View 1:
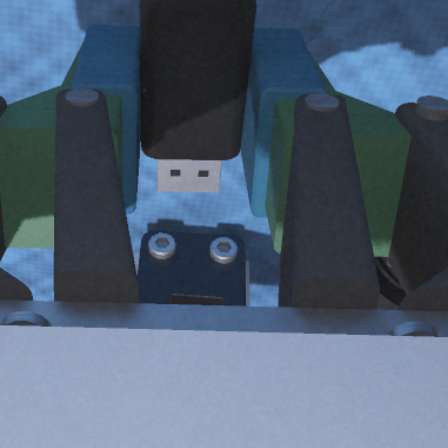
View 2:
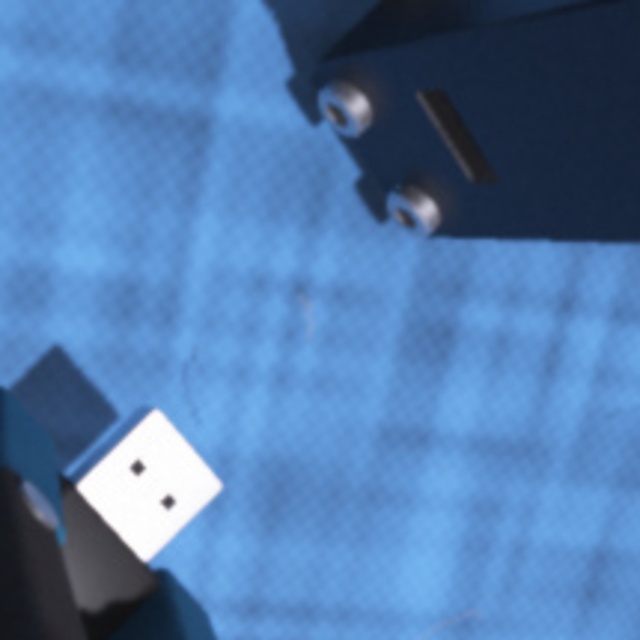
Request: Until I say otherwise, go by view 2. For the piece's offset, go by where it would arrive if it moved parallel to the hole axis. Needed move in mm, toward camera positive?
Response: 1.2 mm
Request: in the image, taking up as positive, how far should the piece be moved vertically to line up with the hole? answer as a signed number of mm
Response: +3.2 mm
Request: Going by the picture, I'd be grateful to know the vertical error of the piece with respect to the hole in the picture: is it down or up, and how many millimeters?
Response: Down, 3.2 mm
